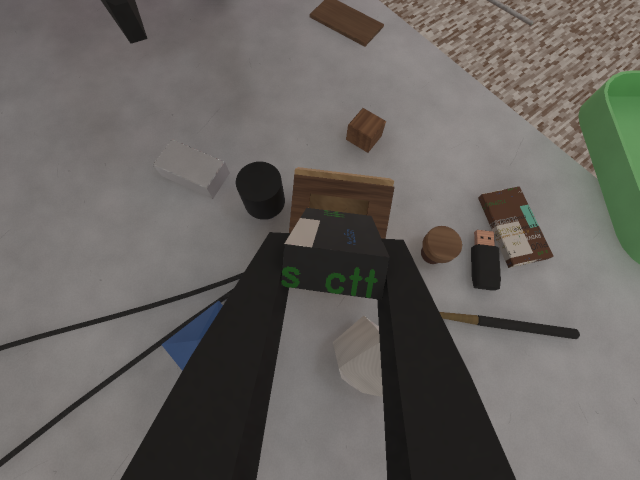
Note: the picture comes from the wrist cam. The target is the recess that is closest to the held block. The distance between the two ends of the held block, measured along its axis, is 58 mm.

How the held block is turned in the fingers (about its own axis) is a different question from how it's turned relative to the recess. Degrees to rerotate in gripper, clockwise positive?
-4°
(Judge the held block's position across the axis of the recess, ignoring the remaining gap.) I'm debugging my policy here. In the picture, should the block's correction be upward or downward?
Upward
